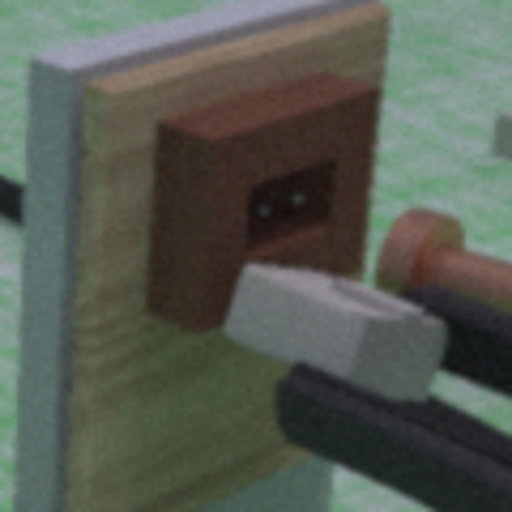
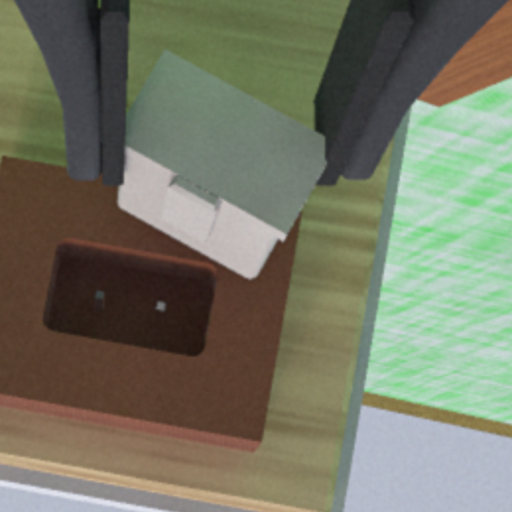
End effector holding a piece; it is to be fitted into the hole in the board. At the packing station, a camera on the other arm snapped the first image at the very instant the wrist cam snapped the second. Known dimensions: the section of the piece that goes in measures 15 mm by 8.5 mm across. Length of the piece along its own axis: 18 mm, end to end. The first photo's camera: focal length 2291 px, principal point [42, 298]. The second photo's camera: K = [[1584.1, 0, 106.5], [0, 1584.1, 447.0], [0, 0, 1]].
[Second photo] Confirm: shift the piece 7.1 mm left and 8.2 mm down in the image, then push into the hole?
Not yet. Turn the piece 19° counterclockwise, as seen from its rear end. Then make that move, and slide it straight in.
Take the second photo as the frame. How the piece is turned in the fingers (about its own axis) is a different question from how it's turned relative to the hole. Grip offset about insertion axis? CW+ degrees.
+29°
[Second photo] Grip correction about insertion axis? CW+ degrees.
-29°
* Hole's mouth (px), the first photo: [291, 208]
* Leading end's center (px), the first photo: [272, 303]
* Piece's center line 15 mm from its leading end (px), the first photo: [375, 349]
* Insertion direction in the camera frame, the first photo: [-0.71, -0.30, 0.64]
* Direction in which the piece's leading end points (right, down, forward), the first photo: [-0.69, -0.33, 0.65]
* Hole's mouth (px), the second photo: [130, 297]
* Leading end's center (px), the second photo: [205, 205]
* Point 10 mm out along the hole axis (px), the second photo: [131, 272]
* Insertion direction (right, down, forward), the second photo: [0.00, 0.12, 0.99]
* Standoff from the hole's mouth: 2.6 mm
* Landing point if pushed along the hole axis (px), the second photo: [203, 213]
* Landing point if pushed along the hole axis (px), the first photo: [254, 296]
